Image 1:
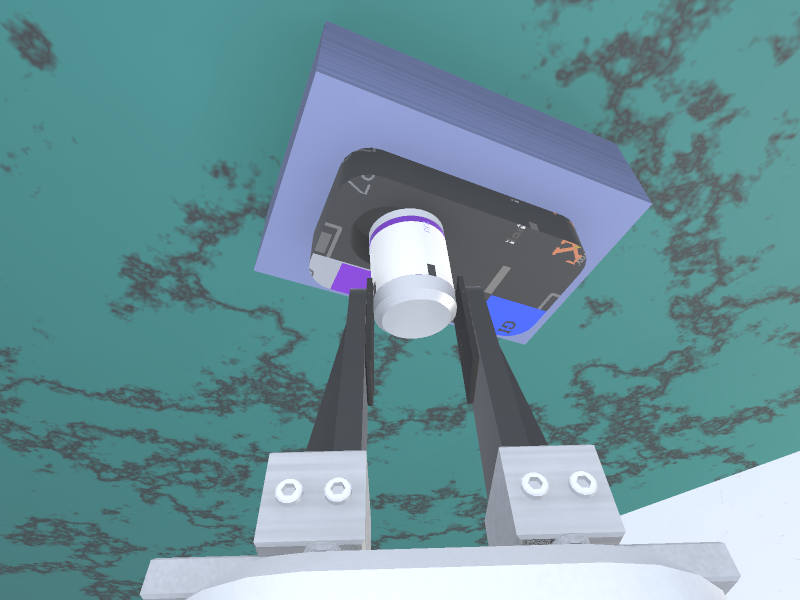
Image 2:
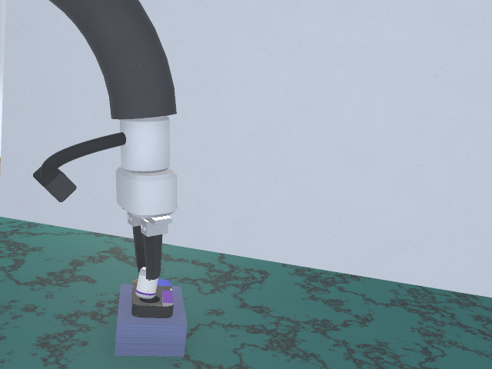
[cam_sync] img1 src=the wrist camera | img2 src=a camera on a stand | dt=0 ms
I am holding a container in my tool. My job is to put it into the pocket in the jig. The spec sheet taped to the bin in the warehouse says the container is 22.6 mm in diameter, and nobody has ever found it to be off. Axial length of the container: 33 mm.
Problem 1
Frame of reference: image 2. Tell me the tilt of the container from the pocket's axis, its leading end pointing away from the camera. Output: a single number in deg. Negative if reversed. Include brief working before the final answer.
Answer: If it were straight, the container would be seen about 67° from end-on
It's seen about 74° from end-on
Its tail end leans 74 - 67 = 7° away from the camera, so its leading end points toward the camera
Answer: -7
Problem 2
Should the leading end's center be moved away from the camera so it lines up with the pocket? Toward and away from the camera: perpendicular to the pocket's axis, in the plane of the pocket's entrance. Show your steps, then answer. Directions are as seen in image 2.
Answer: Image 2: leading end at [144, 296], pocket at [149, 298]
Image 1: leading end at [405, 230], pocket at [388, 238]
Let g be the gap along the axis, d the offset away from image 2's camera, and s the offset to the right in image 2
s ≈ -5.9 mm
In image 2 it looks 2.6 mm out along the axis: 0.92 g + 0.39 d = 2.6
In image 1 it looks 5.2 mm across the axis (right is positive): 0.9 d - 0.43 s = 5.2
Solving: g = 1.6 mm, d = 3.0 mm
Answer: No
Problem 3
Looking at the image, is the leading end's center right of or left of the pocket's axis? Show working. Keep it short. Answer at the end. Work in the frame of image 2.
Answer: Leading end at [144, 296], pocket at [149, 298]
Gap along the axis ≈ 1.6 mm
Pushed straight in, it lands at [144, 297]
Its miss has a component of 5.1 px left
Scale that way ≈ 0.86 px/mm
Offset = 5.1 / 0.86 = 5.9 mm
Answer: Left
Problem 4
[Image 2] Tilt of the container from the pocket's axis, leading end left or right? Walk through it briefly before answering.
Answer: Leading end at [144, 296]
20 mm back along its center line: [148, 279]
If it were straight, that would be at [146, 280]
The difference has a component of 1.8 px right
At about 0.87 px/mm, that's 1.8 / 0.87 = 2.1 mm
Its tail end leans asin(2.1 / 20) = 6° that way, so its leading end points left
Answer: Left
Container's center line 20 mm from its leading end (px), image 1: [411, 282]
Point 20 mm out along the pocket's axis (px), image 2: [151, 282]
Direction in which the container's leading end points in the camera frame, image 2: [-0.20, 0.98, 0.06]
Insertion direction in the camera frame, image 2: [-0.11, 0.98, 0.19]
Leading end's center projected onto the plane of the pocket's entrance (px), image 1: [405, 227]
